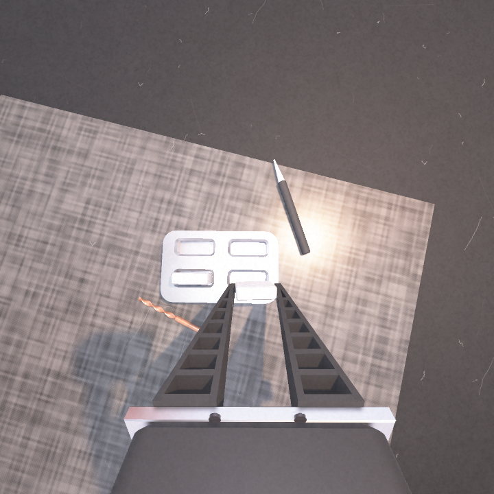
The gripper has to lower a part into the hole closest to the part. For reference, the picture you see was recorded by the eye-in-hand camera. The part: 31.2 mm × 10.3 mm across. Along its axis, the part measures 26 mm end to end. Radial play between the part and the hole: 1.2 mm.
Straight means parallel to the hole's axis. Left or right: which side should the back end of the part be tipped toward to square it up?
Left

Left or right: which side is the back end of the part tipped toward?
Right

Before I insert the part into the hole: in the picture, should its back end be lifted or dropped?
Lifted

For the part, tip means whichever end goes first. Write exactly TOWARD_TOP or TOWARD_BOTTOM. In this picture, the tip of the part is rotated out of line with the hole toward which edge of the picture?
TOWARD_TOP

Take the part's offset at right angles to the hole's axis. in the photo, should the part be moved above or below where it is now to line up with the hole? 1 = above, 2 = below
1

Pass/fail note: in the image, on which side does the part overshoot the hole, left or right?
Right

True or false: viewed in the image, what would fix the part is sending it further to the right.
False

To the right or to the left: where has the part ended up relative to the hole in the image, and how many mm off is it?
To the right, 4.6 mm
